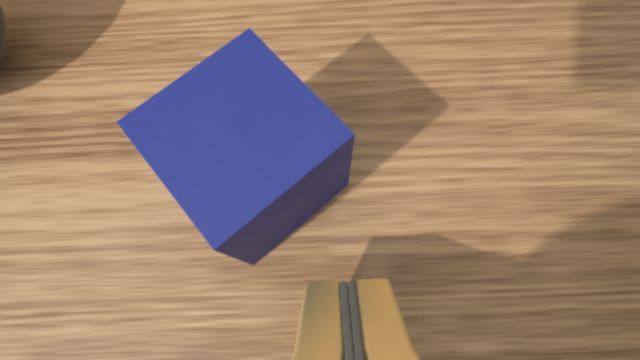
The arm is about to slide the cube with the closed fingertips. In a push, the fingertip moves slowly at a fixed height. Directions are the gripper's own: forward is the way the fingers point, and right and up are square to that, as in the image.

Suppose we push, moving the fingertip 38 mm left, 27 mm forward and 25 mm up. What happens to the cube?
It slides, and turns clockwise by about 45° (seen from above).
